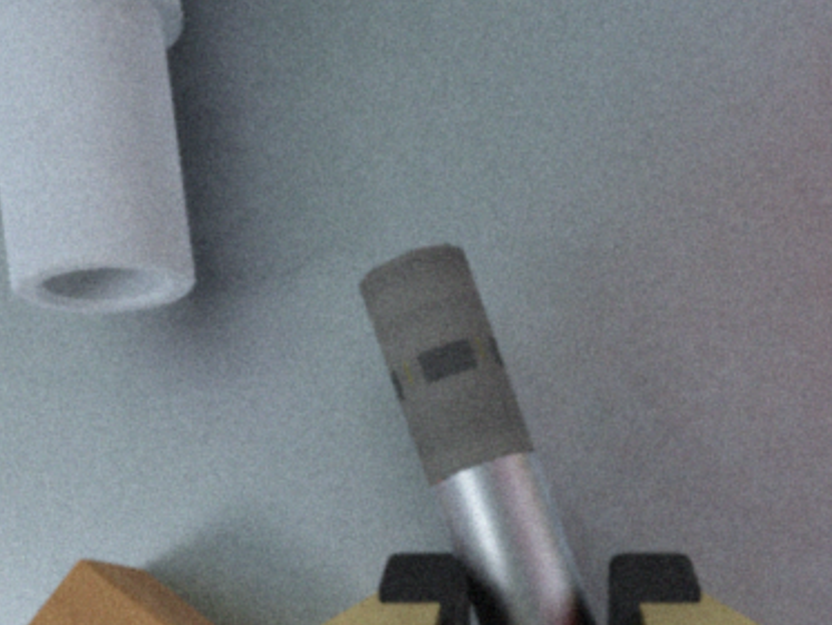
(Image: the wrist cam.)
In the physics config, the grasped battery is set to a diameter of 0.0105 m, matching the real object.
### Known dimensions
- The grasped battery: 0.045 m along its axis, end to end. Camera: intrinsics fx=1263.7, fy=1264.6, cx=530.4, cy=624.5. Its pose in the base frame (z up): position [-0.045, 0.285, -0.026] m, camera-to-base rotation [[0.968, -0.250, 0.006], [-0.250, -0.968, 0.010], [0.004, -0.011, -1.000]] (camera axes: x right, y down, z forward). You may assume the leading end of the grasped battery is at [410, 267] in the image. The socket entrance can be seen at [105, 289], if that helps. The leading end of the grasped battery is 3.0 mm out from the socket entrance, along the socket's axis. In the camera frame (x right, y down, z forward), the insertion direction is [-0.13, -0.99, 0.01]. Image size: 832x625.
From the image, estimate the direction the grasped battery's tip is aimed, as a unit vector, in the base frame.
[-0.09, 1.00, 0.00]

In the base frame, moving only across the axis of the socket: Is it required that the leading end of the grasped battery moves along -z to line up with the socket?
Yes

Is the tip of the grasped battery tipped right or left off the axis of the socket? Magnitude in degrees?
Left, 12°

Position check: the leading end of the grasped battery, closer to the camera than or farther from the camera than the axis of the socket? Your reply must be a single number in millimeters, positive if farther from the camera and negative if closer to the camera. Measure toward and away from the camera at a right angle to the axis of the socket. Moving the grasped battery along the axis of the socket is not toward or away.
-9.3

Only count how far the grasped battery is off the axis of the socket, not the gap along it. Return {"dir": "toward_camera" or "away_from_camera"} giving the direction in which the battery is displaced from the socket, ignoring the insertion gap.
{"dir": "toward_camera"}

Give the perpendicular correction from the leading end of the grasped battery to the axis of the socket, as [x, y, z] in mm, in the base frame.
[-29.7, 3.6, -4.2]
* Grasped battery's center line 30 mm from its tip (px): [517, 567]
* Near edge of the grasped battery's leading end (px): [414, 247]
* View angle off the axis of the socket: 73°
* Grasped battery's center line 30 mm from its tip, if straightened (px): [452, 583]
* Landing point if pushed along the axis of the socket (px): [406, 236]
